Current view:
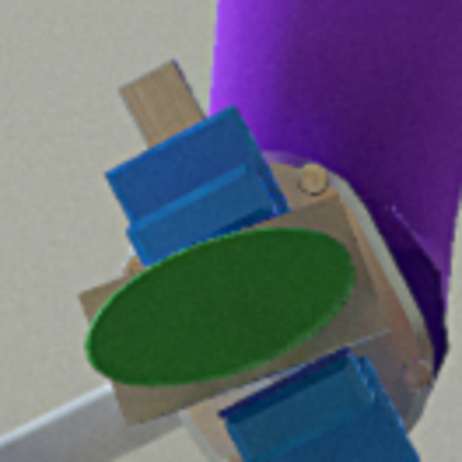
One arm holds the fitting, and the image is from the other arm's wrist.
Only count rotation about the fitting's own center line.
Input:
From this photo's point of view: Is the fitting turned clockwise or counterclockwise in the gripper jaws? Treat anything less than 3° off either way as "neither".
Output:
Clockwise
